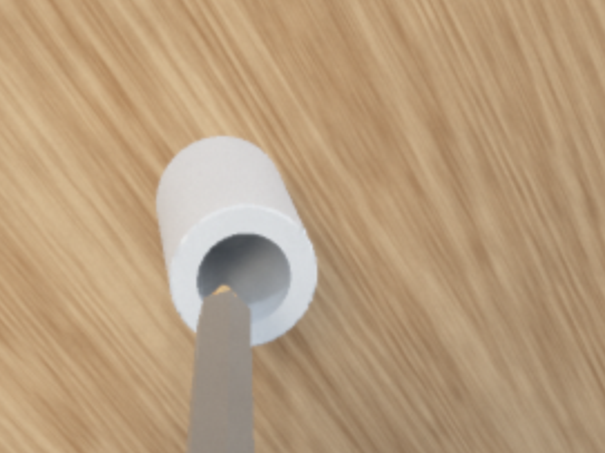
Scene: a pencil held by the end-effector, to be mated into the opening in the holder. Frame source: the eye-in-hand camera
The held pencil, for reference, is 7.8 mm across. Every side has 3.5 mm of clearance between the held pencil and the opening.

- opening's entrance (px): (244, 279)
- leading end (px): (224, 286)
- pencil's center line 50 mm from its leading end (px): (219, 432)
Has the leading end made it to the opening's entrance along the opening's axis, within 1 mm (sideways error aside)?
no
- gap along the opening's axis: 7.0 mm
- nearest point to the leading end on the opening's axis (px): (249, 298)
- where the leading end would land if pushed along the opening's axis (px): (219, 268)
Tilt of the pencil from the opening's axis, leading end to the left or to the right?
right
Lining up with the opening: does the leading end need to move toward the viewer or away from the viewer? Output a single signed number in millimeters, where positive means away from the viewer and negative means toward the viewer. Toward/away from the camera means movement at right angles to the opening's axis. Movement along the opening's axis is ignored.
2.9
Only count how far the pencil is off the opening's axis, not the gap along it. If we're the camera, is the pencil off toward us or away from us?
toward us
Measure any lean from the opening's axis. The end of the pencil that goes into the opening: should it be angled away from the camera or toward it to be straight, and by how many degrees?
Toward the camera, 6°
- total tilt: 8°
